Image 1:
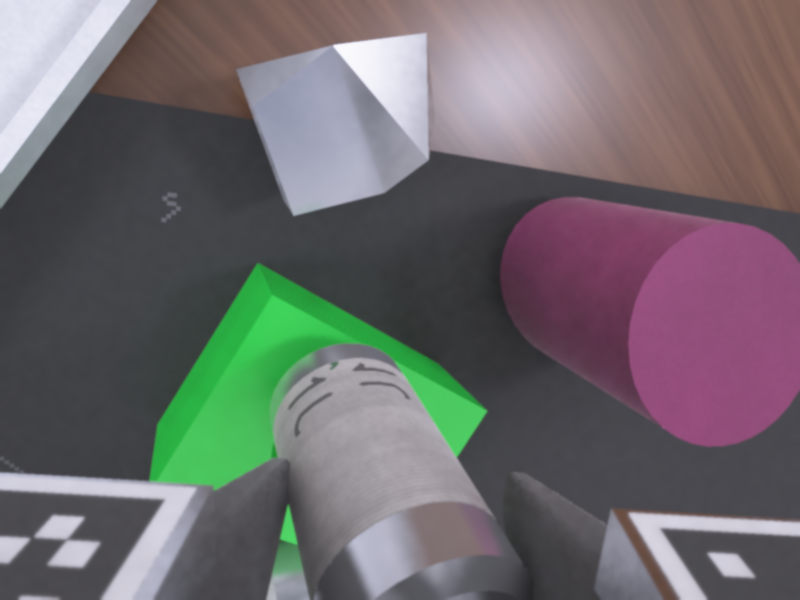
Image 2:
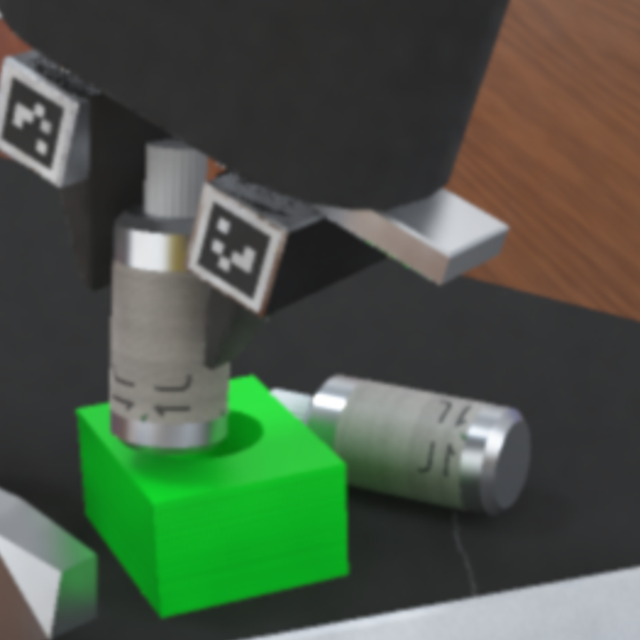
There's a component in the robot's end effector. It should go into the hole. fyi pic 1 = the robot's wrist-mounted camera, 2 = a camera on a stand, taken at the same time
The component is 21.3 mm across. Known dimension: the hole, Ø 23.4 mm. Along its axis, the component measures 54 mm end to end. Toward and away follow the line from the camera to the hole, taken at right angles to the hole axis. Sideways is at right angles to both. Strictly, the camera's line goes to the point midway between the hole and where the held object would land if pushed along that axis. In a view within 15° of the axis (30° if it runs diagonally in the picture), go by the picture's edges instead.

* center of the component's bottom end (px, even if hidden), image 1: (336, 396)
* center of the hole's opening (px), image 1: (340, 450)
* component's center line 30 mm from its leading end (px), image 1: (401, 550)
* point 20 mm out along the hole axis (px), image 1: (375, 526)
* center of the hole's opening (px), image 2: (202, 432)
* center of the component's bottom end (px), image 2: (167, 440)
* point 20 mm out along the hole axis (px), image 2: (196, 334)
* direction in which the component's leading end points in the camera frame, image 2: [-0.05, 0.96, 0.27]
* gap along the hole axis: 3.5 mm
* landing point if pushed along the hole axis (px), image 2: (169, 458)
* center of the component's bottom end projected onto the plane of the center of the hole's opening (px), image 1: (331, 386)
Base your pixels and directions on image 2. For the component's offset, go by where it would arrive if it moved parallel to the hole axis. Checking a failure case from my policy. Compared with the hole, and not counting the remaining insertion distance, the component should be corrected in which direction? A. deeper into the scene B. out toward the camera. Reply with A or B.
A
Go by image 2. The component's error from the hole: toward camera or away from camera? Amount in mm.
Toward camera, 10.3 mm.
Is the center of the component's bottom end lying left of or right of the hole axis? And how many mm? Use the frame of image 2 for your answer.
left, 6.4 mm
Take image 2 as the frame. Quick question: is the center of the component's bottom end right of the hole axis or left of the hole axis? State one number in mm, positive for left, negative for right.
6.4
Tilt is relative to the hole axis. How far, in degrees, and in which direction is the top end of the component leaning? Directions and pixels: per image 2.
5° to the right
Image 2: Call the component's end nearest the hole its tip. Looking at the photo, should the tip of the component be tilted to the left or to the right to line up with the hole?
To the right.
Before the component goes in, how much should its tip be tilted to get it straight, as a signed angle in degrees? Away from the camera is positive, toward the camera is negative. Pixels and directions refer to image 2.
+8°
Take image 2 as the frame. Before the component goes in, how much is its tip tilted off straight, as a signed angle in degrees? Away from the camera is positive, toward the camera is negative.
-8°
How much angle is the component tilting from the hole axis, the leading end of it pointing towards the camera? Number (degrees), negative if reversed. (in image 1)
9
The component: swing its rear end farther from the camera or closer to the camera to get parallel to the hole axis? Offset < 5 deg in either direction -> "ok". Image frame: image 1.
closer
